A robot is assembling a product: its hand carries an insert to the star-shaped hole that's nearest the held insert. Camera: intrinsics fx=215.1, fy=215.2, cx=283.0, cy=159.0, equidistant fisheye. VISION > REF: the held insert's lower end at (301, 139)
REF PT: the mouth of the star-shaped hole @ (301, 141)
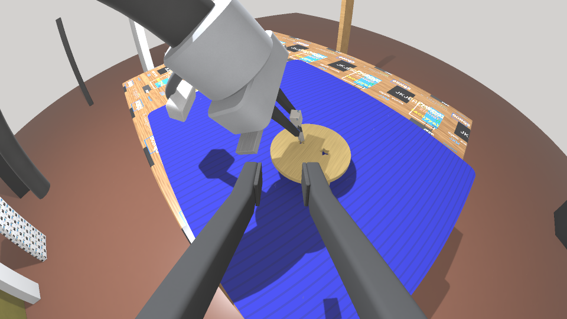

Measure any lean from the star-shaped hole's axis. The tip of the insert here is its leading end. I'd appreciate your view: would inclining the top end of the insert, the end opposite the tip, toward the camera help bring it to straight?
No
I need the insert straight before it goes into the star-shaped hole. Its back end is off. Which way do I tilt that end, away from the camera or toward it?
Away from the camera.
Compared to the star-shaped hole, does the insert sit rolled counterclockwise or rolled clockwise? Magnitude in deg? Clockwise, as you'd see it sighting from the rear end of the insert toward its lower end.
Hard to tell from this view: somewhere between 9.0° clockwise and 48.0° counterclockwise. I'd look again from closer, or from another side.
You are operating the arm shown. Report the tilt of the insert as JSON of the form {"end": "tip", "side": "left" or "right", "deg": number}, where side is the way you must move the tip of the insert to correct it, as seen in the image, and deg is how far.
{"end": "tip", "side": "left", "deg": 8.8}
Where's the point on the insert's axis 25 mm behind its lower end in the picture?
(299, 130)
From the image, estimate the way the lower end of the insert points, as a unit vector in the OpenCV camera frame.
[0.19, 0.37, 0.91]
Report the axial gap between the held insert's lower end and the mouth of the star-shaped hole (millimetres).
3.7
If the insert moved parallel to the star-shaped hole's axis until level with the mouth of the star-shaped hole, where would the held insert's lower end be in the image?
(301, 141)
